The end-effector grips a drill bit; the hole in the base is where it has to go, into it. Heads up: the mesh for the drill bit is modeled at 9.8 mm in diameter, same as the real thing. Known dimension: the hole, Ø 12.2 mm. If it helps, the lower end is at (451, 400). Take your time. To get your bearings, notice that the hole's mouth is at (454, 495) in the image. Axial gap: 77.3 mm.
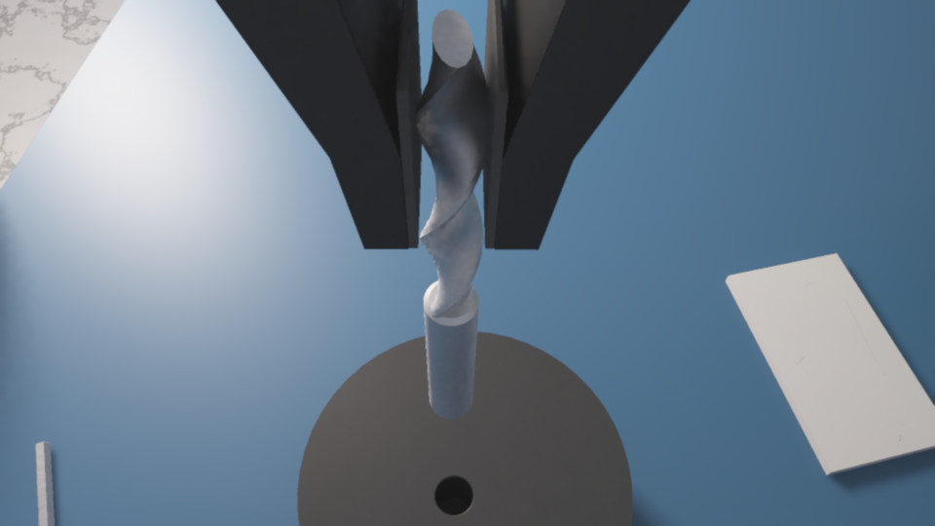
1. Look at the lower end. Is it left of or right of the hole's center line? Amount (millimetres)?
Left, 1.1 mm
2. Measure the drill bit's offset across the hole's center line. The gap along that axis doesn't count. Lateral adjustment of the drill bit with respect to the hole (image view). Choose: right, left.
Right
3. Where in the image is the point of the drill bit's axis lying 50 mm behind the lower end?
(451, 285)
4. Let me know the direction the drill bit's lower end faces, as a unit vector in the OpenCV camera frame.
[-0.02, 0.55, 0.83]
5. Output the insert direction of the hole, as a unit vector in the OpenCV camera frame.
[-0.02, 0.55, 0.83]
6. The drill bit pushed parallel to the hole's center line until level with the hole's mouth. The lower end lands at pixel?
(451, 494)
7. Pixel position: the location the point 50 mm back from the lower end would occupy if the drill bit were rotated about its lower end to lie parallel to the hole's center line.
(451, 285)
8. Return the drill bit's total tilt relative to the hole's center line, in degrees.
0.1°
